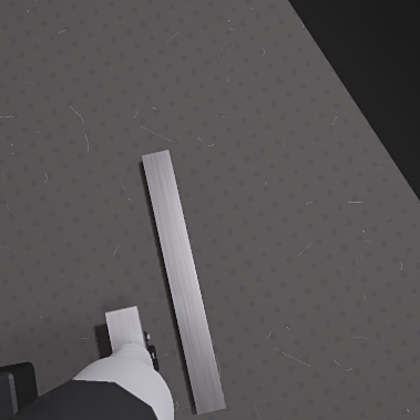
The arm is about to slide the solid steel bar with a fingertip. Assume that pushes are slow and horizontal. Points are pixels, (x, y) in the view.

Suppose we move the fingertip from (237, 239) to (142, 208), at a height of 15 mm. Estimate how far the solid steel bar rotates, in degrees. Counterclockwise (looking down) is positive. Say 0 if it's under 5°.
18
